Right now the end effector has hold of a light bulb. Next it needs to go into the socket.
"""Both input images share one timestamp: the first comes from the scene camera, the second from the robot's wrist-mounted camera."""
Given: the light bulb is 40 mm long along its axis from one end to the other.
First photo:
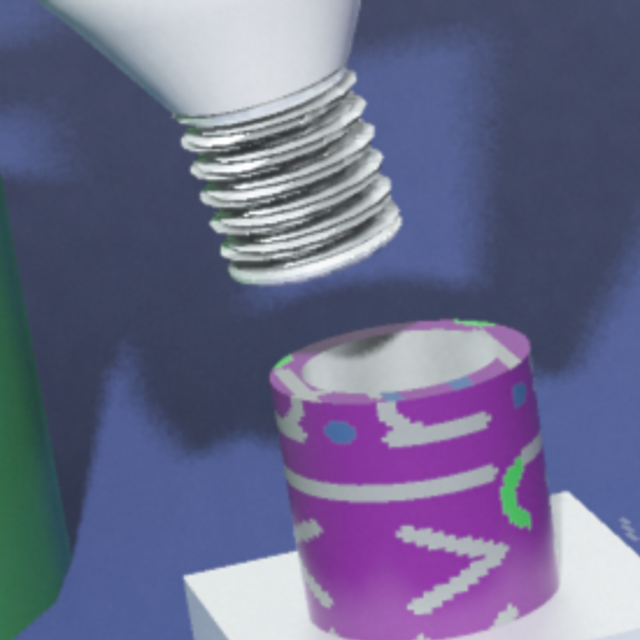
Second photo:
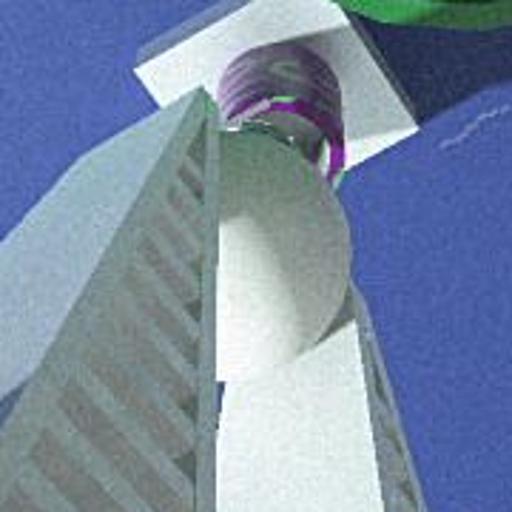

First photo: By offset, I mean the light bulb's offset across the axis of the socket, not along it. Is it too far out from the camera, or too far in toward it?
Too far in toward the camera, 1.4 mm.
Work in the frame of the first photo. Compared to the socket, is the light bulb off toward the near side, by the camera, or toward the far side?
Toward the near side, 1.4 mm.
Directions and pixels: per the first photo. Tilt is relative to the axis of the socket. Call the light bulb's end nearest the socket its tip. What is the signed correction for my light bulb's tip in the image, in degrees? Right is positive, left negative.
-10°
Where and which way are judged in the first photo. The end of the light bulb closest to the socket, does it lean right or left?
It leans right.
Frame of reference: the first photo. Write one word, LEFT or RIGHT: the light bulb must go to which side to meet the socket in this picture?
RIGHT
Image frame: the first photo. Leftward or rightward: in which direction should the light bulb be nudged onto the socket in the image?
Rightward
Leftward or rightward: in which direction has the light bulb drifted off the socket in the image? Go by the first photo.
Leftward
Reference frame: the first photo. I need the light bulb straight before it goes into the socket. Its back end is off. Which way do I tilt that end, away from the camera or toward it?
Away from the camera.
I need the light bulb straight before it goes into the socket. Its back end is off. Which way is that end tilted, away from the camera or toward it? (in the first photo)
Toward the camera.
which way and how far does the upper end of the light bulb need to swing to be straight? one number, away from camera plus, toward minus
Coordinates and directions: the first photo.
+2°
